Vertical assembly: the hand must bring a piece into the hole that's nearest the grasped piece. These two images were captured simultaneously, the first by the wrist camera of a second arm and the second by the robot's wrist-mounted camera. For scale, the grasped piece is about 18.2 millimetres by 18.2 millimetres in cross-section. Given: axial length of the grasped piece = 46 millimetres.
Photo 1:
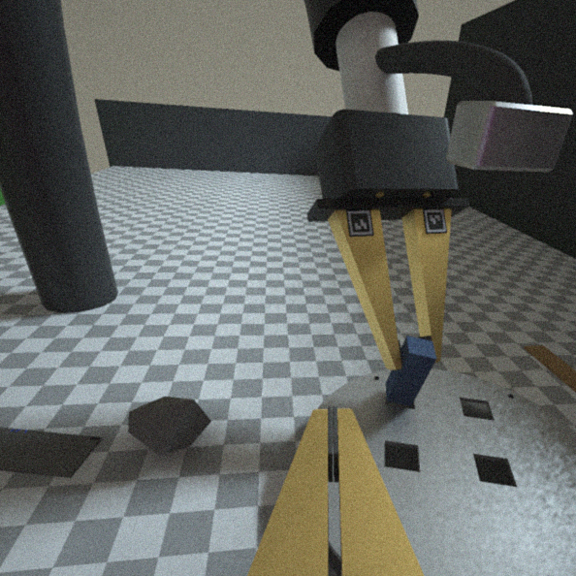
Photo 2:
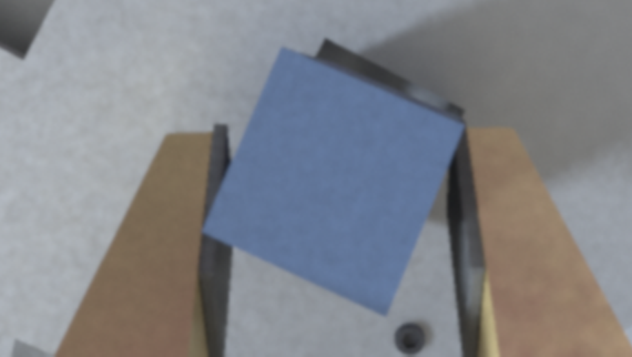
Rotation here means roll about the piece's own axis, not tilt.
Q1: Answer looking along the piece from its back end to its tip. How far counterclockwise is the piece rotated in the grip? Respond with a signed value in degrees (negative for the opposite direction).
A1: -24

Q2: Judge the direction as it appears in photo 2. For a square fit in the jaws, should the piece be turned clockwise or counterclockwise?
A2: counterclockwise

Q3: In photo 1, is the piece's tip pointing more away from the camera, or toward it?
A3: away
